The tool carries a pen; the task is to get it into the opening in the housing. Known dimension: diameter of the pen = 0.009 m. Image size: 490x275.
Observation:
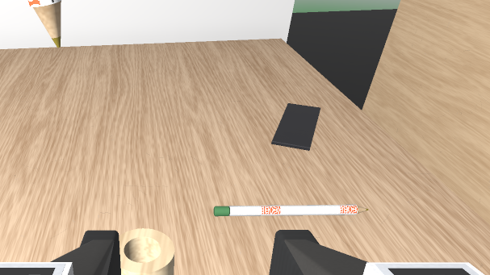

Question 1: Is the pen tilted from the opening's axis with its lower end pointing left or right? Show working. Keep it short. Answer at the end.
Lower end at (58, 47)
10 mm back along its center line: (47, 6)
If it were straight, that would be at (52, 6)
The difference has a component of 4.5 px left
At about 3.94 px/mm, that's 4.5 / 3.94 = 1.1 mm
Its upper end leans asin(1.1 / 10) = 6° that way, so its lower end points right
Answer: right

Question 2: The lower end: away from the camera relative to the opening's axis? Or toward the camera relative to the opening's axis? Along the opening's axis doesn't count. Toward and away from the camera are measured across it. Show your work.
Lower end at (58, 47), opening at (142, 249)
Gap along the axis ≈ 59.1 mm
Pushed straight in, it lands at (86, 214)
Its miss has a component of 40.4 px away from the camera
Scale that way ≈ 1.85 px/mm
Offset = 40.4 / 1.85 = 21.8 mm
Answer: away
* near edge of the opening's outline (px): (145, 262)
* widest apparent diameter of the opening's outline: 37 px
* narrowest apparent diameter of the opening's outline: 26 px
